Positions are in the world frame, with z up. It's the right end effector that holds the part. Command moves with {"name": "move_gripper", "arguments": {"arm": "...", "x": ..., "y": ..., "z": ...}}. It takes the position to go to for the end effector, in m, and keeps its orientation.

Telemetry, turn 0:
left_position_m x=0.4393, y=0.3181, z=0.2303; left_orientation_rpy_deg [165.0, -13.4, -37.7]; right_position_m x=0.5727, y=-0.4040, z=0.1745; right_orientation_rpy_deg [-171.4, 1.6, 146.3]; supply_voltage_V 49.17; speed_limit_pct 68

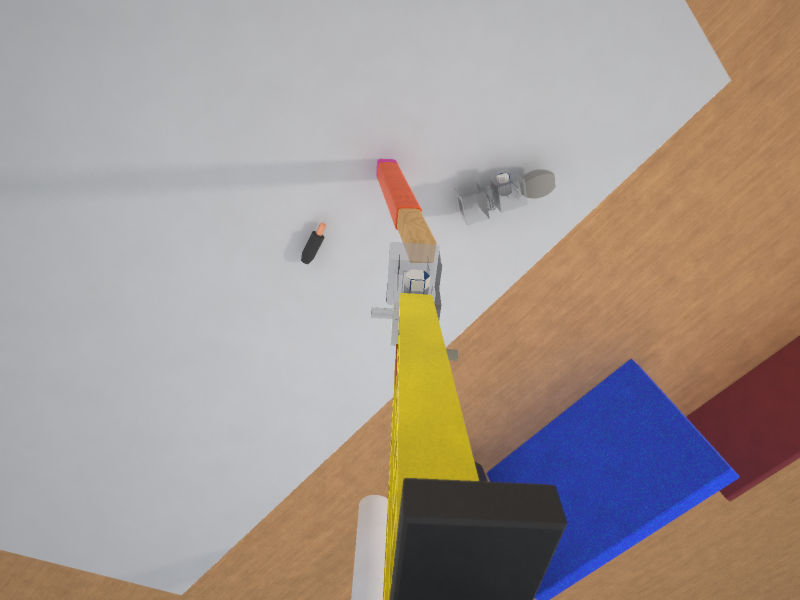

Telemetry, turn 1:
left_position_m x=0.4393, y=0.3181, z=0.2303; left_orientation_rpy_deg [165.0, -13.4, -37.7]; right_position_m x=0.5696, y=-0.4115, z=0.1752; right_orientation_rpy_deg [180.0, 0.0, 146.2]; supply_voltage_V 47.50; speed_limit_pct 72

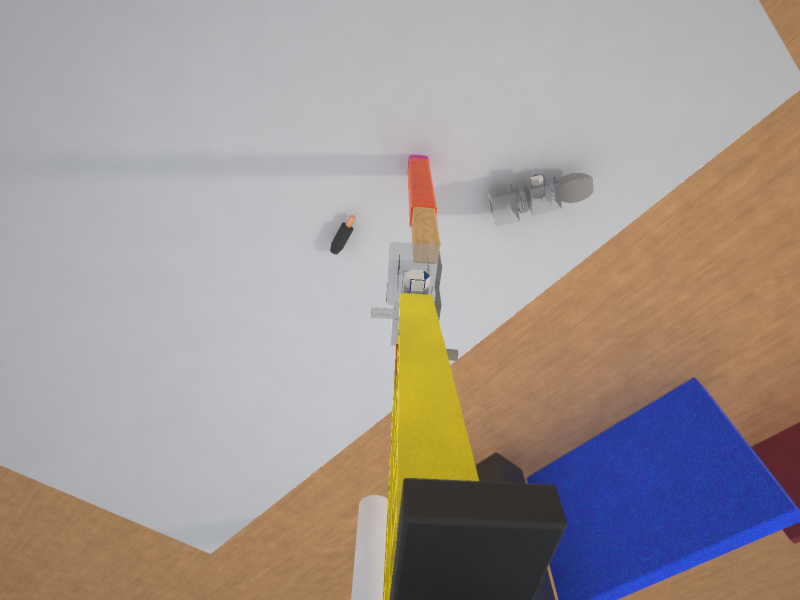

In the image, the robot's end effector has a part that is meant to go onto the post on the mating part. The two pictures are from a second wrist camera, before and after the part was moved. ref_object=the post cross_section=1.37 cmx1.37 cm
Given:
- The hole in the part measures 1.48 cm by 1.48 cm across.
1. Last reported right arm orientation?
[180.0, 0.0, 146.2]
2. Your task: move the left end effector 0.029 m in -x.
{"name": "move_gripper", "arguments": {"arm": "left", "x": 0.4103, "y": 0.3181, "z": 0.2303}}
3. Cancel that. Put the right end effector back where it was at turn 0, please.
{"name": "move_gripper", "arguments": {"arm": "right", "x": 0.5727, "y": -0.4040, "z": 0.1745}}
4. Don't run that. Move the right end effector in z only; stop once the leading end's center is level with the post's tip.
{"name": "move_gripper", "arguments": {"arm": "right", "x": 0.5696, "y": -0.4115, "z": 0.1628}}
